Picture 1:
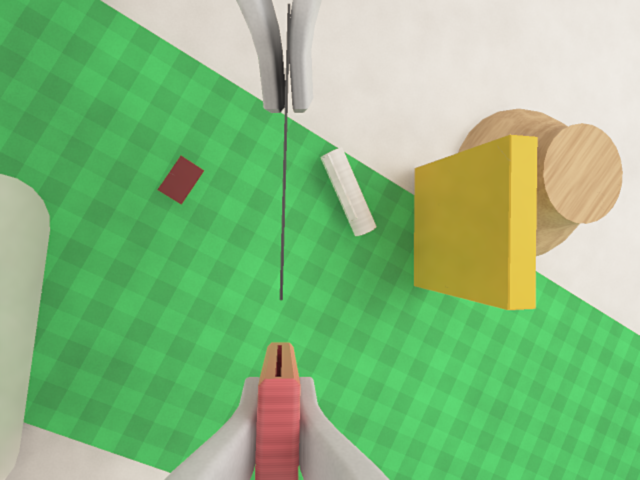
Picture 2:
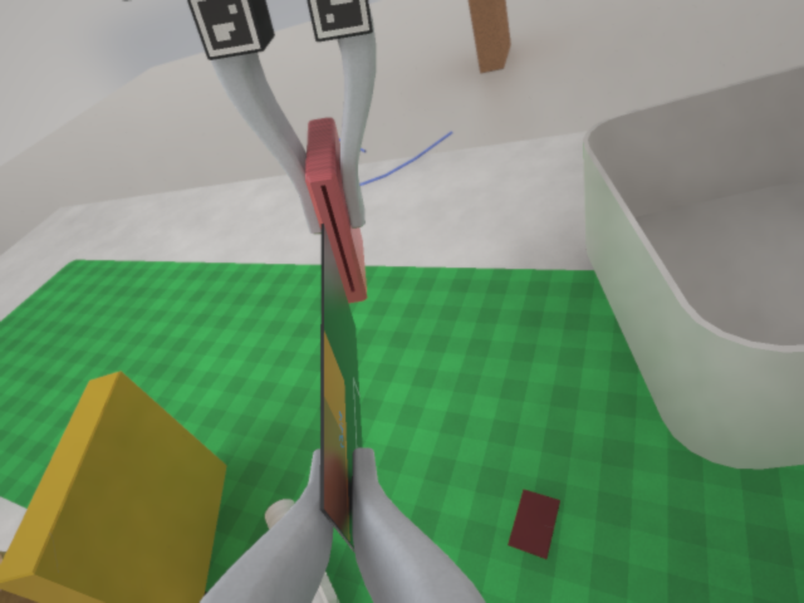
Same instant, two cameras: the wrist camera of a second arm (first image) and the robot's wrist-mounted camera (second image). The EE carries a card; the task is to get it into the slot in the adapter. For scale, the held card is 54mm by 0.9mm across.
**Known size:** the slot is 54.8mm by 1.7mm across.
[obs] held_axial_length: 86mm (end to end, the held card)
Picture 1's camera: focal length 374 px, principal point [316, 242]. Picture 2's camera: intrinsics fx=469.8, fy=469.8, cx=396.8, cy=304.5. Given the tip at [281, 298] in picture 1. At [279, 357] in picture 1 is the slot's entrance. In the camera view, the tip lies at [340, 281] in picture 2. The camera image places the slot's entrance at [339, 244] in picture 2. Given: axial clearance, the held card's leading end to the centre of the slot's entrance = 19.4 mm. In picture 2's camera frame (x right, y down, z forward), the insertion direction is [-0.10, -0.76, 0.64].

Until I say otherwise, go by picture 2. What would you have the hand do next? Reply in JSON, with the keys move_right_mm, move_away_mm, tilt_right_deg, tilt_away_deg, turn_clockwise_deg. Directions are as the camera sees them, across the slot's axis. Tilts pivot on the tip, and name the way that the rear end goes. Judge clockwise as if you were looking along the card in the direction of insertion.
{"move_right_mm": 0.2, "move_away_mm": 0.1, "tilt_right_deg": 0, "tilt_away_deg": 0, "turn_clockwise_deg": 0}
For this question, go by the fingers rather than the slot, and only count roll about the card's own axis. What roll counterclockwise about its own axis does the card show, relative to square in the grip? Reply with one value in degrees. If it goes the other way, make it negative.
11.9
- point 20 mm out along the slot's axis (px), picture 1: [280, 296]
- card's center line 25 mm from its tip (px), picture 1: [283, 224]
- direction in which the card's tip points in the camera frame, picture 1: [-0.02, 0.99, -0.12]
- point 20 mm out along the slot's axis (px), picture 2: [341, 282]
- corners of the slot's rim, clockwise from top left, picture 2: [320, 187], [325, 186], [355, 290], [351, 291]
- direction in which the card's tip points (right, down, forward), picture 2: [-0.10, -0.76, 0.64]
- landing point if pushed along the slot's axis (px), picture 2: [339, 244]
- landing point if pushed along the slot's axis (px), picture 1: [279, 357]
